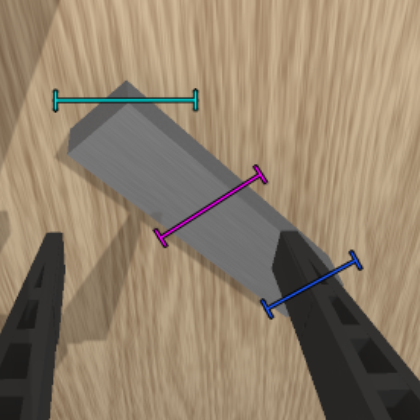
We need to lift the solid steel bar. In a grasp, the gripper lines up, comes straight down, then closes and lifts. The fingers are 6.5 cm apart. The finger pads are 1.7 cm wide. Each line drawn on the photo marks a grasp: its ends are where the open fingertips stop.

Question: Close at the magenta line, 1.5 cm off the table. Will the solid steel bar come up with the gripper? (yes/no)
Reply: yes
